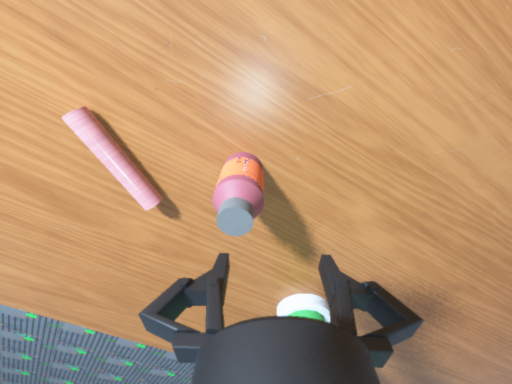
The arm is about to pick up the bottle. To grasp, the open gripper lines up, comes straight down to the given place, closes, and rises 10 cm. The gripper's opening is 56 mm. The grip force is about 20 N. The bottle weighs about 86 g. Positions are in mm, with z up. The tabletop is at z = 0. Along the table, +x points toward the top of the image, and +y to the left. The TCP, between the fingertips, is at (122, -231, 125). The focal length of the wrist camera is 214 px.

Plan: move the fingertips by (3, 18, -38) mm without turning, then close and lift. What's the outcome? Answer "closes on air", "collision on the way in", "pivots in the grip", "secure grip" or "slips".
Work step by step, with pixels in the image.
Open fingertips: (212, 218) and (285, 220)
Their height above the table: 88 mm
Way in: clear.
The fingers overlap it by 3 mm from their tips.
Width at the pads: 28 mm
Once gripped, the pads press on it head-on.
Weight: about 86 g
Center of mass: (240, 188), 1 mm horizontally from the middle of where it's gripped
The pads can hold that.
Answer: secure grip

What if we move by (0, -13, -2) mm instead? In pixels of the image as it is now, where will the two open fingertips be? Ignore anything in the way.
(250, 258) and (340, 260)

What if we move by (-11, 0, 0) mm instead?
(230, 272) and (316, 273)
